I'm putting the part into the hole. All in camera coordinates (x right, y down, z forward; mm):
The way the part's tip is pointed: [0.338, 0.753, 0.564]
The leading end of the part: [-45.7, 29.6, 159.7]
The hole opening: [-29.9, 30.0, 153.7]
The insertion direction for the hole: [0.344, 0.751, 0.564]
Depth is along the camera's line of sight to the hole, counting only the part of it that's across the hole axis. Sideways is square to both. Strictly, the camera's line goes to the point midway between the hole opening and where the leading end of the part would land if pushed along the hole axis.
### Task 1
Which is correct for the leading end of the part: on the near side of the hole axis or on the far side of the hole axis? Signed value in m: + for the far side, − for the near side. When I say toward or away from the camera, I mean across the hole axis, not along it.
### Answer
0.013
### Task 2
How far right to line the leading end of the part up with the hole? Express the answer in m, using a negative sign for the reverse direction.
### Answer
0.010
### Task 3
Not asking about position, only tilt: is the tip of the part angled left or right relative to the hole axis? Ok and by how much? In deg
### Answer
0°
